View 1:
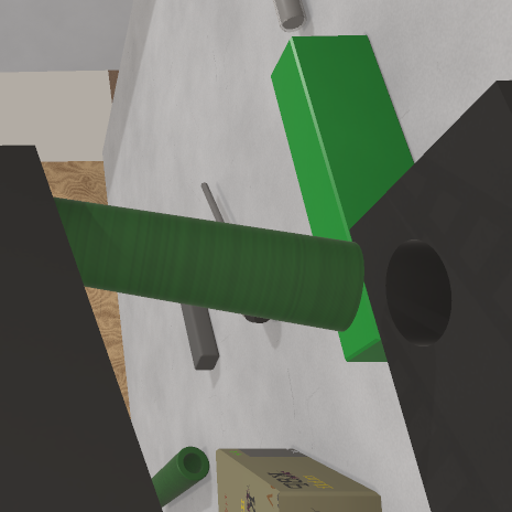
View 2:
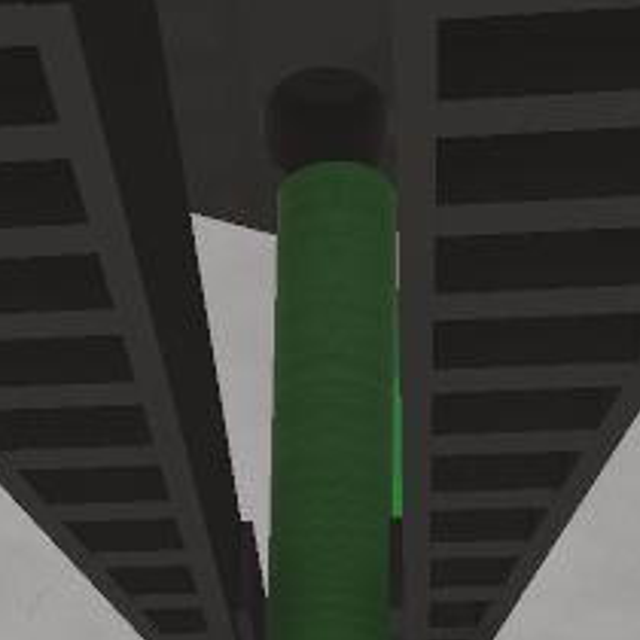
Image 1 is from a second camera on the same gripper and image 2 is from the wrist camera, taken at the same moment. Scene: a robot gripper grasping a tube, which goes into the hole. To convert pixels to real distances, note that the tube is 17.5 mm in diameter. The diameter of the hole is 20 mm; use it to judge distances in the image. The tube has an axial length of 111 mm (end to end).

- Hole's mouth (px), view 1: (416, 292)
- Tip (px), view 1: (346, 286)
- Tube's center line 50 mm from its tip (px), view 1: (89, 244)
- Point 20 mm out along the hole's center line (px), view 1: (308, 293)
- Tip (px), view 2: (337, 200)
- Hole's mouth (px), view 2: (325, 128)
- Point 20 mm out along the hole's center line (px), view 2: (323, 227)
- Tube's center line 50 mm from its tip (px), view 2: (331, 522)
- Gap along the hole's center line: 0.011 m
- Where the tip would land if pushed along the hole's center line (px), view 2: (338, 146)
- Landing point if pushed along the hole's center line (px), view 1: (404, 286)
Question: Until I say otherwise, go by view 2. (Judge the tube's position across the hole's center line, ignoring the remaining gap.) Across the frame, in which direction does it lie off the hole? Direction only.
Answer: right
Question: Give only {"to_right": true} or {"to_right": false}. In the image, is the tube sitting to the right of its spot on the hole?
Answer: {"to_right": true}
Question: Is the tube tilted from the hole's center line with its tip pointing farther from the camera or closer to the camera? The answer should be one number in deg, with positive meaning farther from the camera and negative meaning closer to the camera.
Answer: -14
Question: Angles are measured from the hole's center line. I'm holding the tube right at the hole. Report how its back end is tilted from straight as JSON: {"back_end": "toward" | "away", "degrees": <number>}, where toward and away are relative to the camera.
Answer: {"back_end": "away", "degrees": 14}
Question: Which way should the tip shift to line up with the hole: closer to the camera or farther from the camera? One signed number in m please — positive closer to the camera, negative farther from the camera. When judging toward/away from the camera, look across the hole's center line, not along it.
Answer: 0.003
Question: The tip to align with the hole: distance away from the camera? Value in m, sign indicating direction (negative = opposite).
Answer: -0.003
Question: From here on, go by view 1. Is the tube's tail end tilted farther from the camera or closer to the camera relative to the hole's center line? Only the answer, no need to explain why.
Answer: Farther
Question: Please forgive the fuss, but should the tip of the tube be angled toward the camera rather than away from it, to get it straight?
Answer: No
